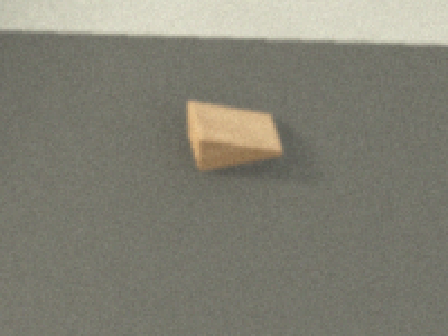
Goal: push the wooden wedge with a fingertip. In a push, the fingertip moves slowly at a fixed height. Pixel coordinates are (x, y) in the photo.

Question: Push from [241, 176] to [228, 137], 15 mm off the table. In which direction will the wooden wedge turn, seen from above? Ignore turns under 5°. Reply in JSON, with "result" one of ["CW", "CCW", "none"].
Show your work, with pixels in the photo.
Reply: In the photo, it goes mostly up.
The center of mass is at [224, 135]. Projected to the push's height, it's at [224, 128].
The push's line passes through the center of mass.
Pushing up, through the center of mass, slides it with almost no turn.
Answer: {"result": "none"}
